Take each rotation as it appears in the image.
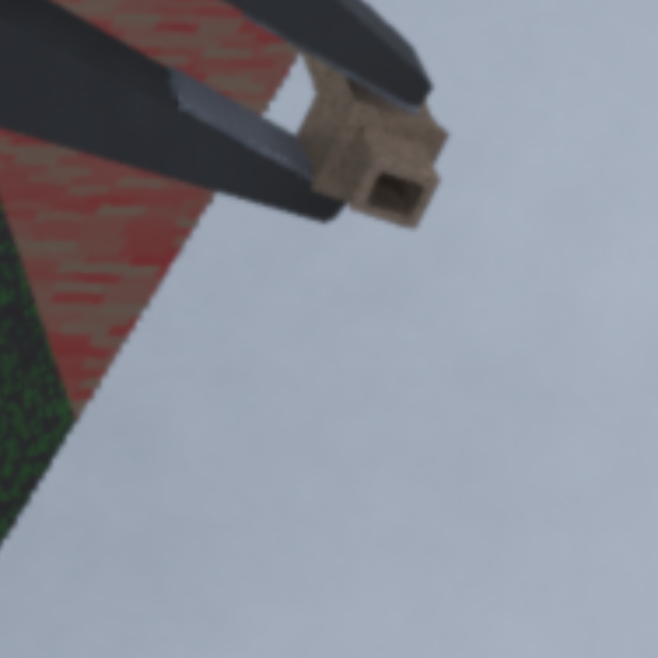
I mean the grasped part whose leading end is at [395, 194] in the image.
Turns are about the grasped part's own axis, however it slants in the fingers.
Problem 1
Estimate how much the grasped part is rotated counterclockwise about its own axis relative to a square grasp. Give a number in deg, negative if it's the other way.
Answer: 11
